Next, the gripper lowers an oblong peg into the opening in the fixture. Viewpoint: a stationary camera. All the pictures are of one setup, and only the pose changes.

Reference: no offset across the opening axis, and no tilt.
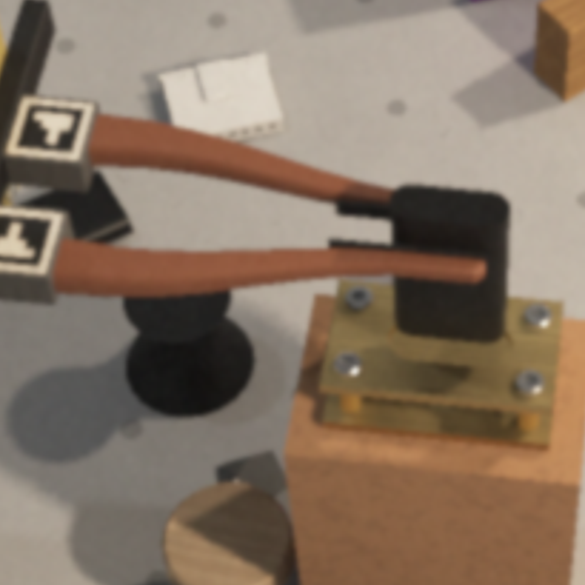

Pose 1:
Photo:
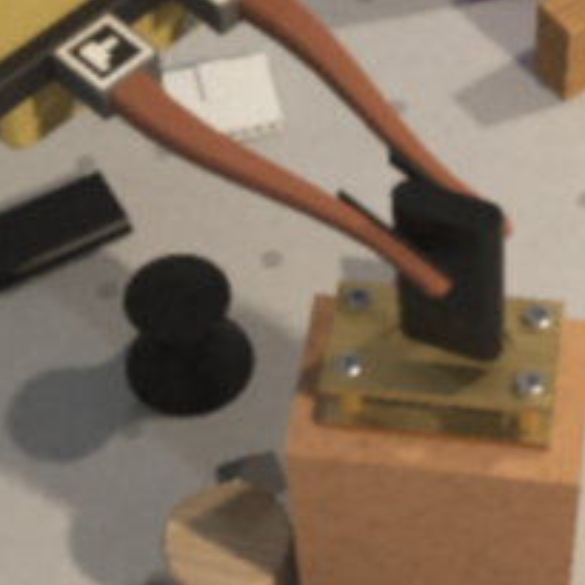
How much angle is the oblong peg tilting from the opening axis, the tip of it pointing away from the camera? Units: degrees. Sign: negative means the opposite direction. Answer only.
-5
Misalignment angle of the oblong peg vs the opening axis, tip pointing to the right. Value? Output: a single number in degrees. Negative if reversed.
1
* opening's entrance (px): (450, 341)
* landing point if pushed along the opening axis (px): (451, 342)
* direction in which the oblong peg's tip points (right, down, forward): [-0.01, 0.64, 0.77]

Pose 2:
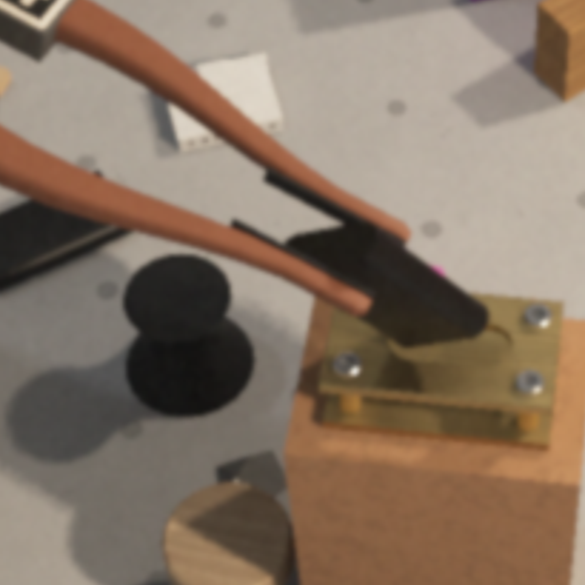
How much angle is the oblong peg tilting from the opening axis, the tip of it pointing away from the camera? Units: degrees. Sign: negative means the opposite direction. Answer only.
7
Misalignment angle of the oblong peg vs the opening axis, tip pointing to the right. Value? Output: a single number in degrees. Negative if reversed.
32
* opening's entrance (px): (450, 341)
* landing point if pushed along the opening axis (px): (441, 342)
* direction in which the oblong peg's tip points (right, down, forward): [0.50, 0.38, 0.78]

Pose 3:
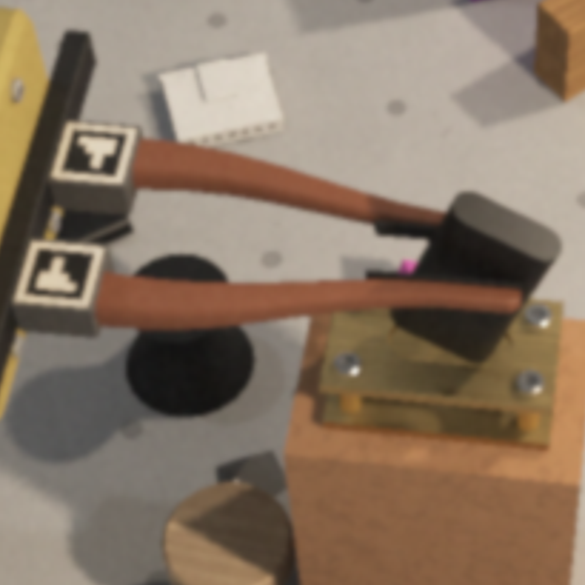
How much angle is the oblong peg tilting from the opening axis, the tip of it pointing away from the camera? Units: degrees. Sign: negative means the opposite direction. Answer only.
2
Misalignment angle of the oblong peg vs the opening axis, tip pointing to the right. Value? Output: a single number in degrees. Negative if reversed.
-19
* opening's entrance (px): (450, 341)
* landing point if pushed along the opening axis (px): (441, 341)
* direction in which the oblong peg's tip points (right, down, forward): [-0.35, 0.51, 0.78]
